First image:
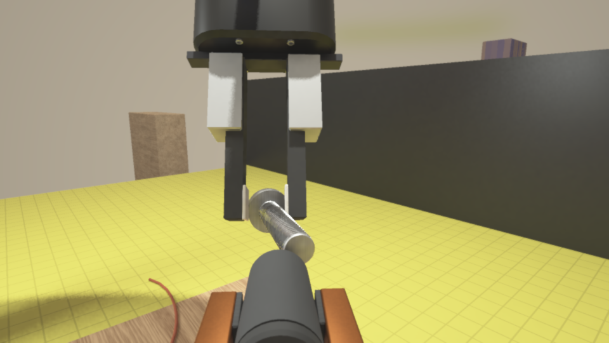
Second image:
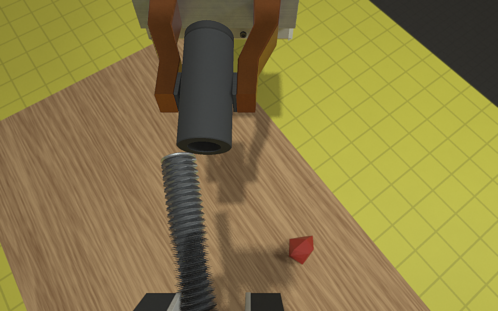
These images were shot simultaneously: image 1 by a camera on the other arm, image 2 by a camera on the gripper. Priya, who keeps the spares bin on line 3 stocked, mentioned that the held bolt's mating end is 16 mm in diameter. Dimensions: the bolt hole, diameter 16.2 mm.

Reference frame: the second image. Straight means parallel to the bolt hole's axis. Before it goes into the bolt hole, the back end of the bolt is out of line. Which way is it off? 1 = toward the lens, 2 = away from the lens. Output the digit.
1
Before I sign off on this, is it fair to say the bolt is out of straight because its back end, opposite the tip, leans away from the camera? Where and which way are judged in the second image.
No
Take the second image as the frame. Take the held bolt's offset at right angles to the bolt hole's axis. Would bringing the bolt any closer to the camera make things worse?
Yes
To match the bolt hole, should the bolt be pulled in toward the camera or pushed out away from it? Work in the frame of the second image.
Pushed out
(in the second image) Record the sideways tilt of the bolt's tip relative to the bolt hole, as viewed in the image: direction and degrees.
Left, 10.8°
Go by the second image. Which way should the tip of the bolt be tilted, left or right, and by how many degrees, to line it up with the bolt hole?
Right, 10.8 degrees
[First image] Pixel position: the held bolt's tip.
[299, 250]
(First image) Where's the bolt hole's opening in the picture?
[278, 278]
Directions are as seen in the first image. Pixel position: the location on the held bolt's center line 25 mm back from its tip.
[287, 234]
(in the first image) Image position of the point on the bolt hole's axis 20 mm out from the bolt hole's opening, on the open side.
[278, 261]
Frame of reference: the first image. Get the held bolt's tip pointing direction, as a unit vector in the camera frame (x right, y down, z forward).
[0.26, 0.10, -0.96]
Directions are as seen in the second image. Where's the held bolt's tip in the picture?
[178, 157]
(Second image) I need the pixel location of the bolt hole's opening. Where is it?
[204, 147]
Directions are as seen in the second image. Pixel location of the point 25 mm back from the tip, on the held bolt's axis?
[185, 213]
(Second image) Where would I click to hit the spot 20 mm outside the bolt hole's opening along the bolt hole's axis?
[202, 187]
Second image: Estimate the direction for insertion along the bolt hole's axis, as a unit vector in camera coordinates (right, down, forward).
[0.00, -0.96, 0.29]
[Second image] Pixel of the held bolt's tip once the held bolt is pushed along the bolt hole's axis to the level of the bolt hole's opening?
[179, 140]
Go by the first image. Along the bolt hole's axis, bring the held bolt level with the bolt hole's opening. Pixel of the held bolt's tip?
[300, 256]
